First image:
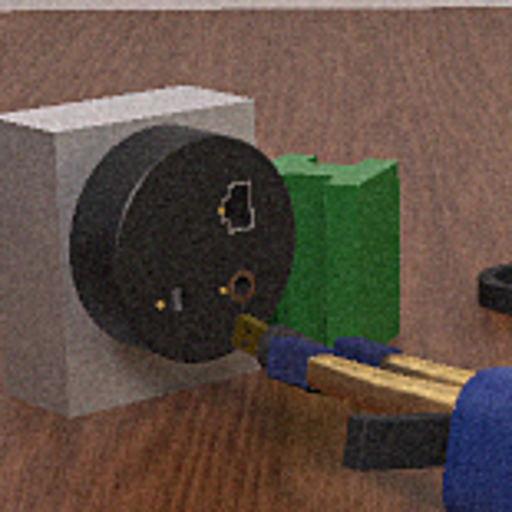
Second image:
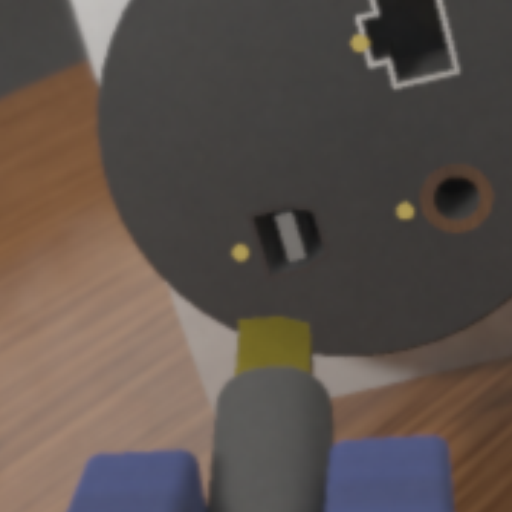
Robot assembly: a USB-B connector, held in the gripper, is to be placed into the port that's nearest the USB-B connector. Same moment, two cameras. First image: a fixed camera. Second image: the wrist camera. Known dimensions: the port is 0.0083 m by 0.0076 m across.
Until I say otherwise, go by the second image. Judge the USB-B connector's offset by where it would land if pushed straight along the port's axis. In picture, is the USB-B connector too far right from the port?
Yes
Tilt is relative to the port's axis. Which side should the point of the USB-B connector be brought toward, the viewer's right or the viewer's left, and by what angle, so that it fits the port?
The viewer's right, 5.0°
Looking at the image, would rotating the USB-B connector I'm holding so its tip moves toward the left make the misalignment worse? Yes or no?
Yes
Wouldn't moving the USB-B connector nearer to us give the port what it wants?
Yes
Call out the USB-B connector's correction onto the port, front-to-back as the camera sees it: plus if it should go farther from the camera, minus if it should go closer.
-2.2 mm
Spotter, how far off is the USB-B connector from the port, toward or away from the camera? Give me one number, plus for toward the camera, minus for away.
-2.2 mm
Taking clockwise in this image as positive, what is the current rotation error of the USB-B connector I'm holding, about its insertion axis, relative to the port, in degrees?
+11.1°
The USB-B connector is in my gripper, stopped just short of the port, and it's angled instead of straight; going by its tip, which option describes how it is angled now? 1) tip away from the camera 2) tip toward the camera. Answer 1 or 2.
2
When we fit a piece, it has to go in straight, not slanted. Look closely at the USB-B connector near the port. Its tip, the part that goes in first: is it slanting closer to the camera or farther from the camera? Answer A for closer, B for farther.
A
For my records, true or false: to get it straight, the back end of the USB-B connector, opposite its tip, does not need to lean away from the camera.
True
